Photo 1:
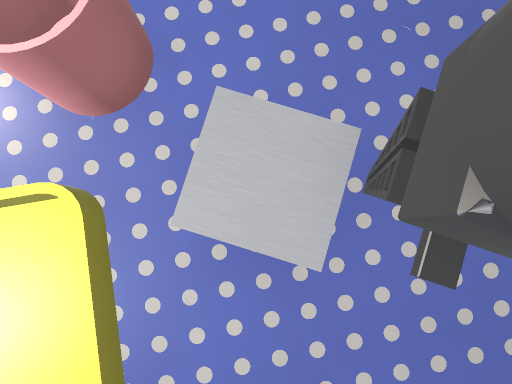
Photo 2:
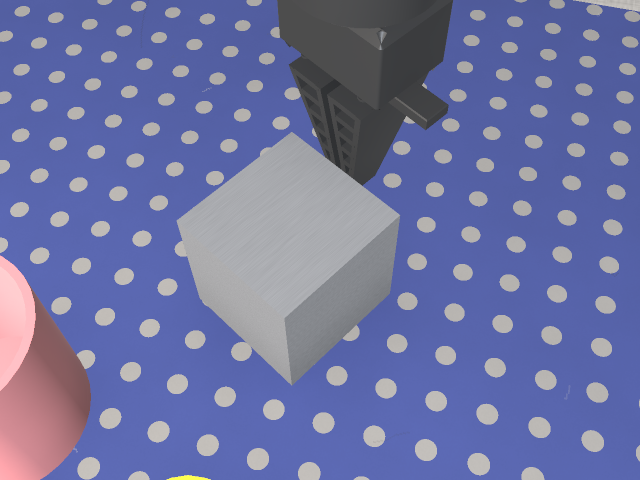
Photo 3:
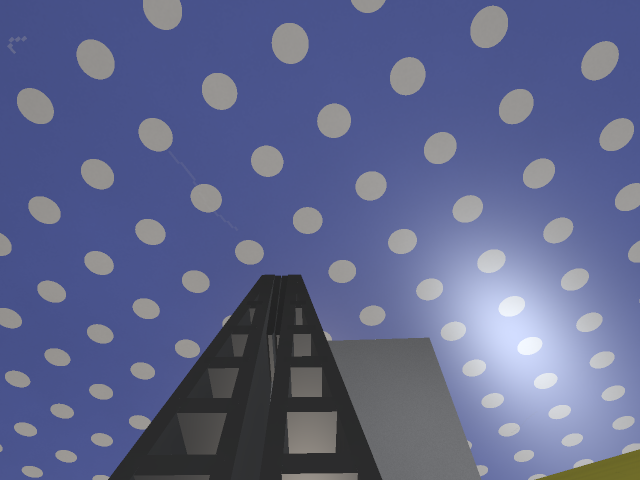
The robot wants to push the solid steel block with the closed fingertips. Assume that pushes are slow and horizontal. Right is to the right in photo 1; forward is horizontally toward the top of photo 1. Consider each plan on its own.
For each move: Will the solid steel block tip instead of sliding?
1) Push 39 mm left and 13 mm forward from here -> No
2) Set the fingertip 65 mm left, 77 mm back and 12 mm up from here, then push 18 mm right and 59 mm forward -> No
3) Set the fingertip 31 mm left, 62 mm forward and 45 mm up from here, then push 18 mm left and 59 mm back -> No
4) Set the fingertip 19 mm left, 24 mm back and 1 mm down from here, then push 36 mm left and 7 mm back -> No
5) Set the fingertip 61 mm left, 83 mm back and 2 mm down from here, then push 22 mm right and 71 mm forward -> No
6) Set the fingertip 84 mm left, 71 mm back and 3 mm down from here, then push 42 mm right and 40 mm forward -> No
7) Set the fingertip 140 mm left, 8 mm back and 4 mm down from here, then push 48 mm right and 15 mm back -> No
